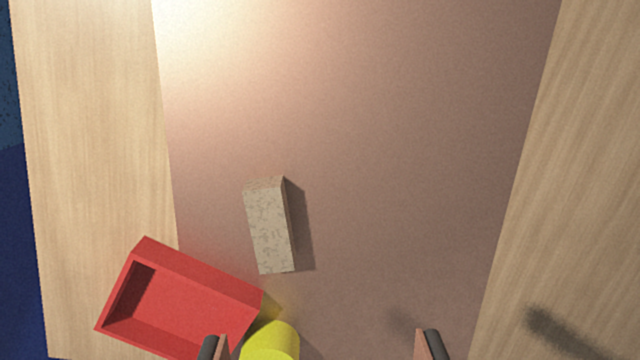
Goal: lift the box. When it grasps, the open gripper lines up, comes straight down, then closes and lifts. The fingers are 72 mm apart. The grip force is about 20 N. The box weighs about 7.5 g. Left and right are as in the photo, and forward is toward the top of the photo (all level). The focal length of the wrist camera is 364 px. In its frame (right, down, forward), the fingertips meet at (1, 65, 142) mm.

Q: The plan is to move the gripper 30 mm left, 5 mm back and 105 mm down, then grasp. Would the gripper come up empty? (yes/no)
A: no

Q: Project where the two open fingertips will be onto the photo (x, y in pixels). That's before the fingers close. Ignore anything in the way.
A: (219, 228) and (328, 225)

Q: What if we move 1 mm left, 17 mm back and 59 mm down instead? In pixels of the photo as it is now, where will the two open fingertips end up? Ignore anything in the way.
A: (253, 286) and (383, 282)

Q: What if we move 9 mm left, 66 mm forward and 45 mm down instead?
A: (218, 151) and (383, 147)

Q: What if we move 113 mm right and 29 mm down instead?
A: (485, 295) and (638, 291)

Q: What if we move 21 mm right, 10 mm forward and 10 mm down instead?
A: (285, 309) and (463, 304)

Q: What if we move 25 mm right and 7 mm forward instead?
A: (294, 333) and (481, 328)

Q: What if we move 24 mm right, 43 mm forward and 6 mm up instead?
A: (285, 262) and (502, 257)

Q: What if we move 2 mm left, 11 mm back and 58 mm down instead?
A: (249, 279) and (381, 276)

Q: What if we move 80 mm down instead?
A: (258, 240) and (379, 237)
